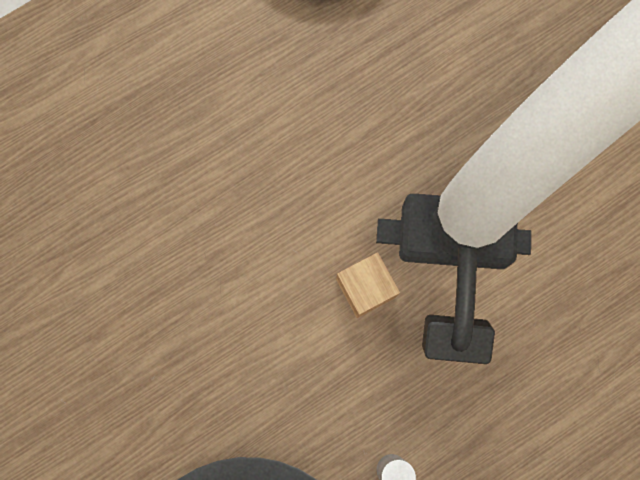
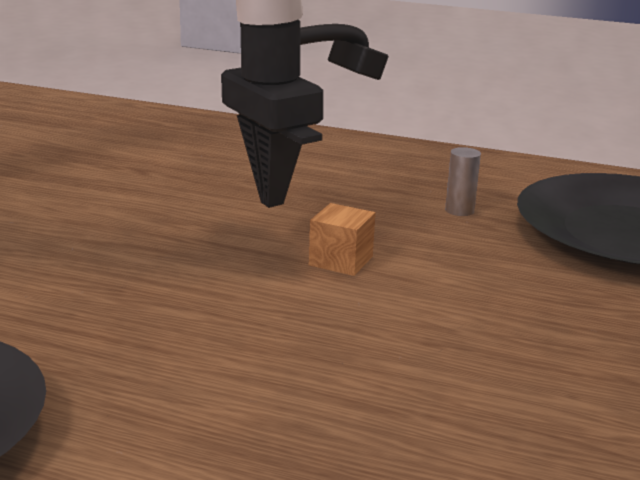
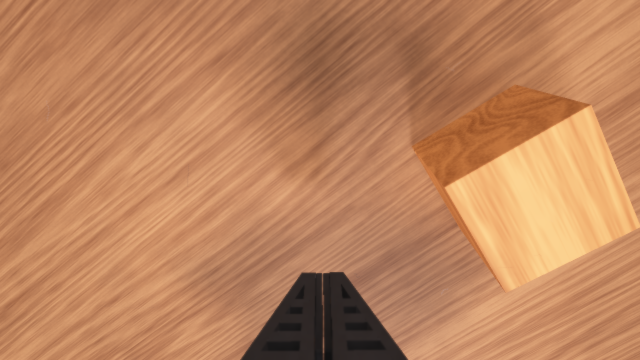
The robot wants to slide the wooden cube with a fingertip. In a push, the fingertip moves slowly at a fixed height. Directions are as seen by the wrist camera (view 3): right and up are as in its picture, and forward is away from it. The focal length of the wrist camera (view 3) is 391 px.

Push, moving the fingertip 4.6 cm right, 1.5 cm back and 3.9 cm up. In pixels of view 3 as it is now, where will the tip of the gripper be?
(483, 169)

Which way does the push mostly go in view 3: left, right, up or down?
right

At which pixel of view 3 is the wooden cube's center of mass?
(510, 181)

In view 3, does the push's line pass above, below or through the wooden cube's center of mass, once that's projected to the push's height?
Above it

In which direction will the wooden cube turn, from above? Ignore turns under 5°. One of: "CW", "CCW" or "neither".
CW

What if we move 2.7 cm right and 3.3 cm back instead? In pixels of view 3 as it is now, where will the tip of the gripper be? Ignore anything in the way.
(435, 331)

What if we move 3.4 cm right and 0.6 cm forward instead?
(422, 286)

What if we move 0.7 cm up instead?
(322, 271)
